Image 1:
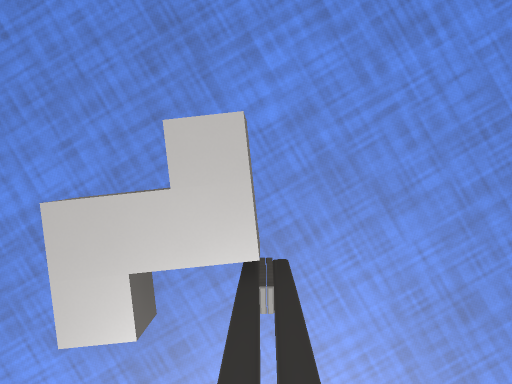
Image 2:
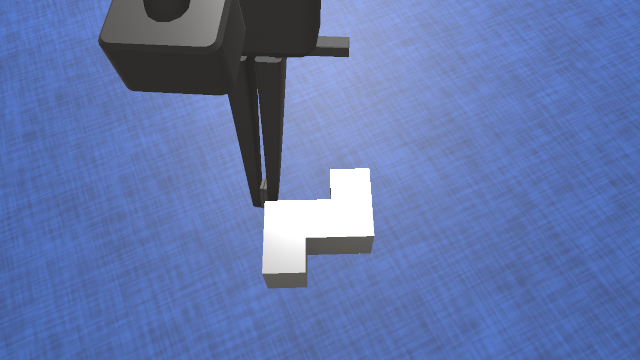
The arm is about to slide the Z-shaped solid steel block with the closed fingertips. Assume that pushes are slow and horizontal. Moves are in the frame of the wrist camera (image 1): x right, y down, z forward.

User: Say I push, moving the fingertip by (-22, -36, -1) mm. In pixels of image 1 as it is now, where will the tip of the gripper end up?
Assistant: (209, 174)

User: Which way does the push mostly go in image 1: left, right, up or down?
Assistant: up

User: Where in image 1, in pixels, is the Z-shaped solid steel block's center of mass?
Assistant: (159, 226)

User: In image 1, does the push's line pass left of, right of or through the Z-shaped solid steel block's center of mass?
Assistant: Right of it

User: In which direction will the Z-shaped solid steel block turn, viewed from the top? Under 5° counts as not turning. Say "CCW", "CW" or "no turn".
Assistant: CCW

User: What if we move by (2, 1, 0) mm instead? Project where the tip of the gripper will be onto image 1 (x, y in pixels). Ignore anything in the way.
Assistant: (271, 273)
